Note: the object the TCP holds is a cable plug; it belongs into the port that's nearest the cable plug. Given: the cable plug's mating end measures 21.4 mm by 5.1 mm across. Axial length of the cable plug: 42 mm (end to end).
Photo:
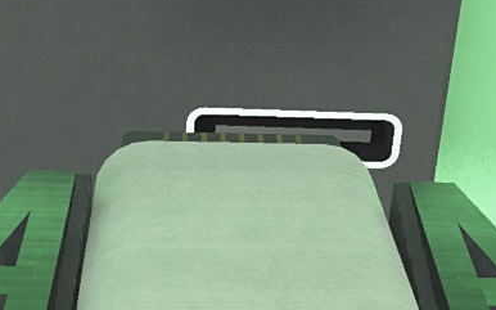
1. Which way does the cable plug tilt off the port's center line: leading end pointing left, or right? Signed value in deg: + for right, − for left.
-3
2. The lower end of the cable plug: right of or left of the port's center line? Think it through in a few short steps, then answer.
Leading end at (230, 156), port at (293, 138)
Gap along the axis ≈ 11.0 mm
Pushed straight in, it lands at (229, 94)
Its miss has a component of 61.6 px left
Scale that way ≈ 9.23 px/mm
Offset = 61.6 / 9.23 = 6.7 mm
So: left
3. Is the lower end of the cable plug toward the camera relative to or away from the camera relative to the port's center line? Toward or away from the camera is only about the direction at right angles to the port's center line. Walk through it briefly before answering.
Leading end at (230, 156), port at (293, 138)
Gap along the axis ≈ 11.0 mm
Pushed straight in, it lands at (229, 94)
Its miss has a component of 47.3 px toward the camera
Scale that way ≈ 7.74 px/mm
Offset = 47.3 / 7.74 = 6.1 mm
So: toward
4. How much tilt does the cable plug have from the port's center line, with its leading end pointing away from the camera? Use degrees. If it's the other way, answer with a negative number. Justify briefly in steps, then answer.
If it were straight, the cable plug would be seen about 36° from end-on
It's seen about 24° from end-on
Its back end leans 36 - 24 = 12° toward the camera, so its leading end points away from the camera
So: 12
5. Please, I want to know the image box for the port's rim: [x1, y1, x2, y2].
[192, 112, 396, 162]
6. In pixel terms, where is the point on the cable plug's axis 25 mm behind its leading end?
(244, 289)
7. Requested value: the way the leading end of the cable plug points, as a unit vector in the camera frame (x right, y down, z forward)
[-0.07, -0.23, 0.97]
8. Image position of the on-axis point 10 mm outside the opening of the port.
(299, 195)
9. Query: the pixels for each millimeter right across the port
9.1
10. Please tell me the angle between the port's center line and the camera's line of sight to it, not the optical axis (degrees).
35°
